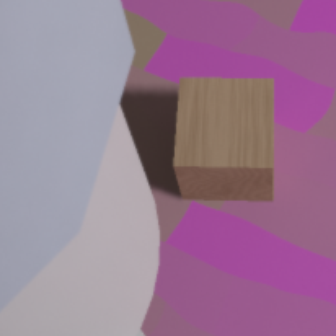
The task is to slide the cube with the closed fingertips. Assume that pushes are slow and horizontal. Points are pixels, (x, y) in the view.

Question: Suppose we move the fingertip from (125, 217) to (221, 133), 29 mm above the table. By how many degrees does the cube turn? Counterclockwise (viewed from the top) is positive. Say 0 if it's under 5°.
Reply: 0
